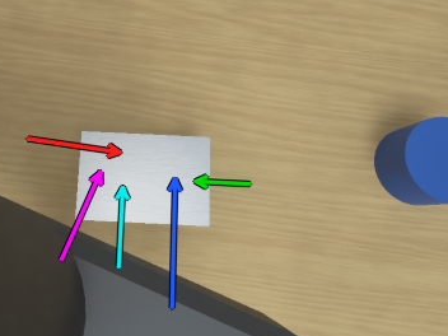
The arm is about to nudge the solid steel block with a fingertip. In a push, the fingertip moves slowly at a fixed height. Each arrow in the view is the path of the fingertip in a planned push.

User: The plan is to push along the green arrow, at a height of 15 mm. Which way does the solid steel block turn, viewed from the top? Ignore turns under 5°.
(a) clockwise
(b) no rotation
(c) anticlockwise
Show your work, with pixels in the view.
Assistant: The push goes from (249, 183) to (195, 181).
In the view, it goes mostly left.
The center of mass is at (142, 180).
The push's line passes through the center of mass.
Pushing left, through the center of mass, slides it with almost no turn.
Answer: b
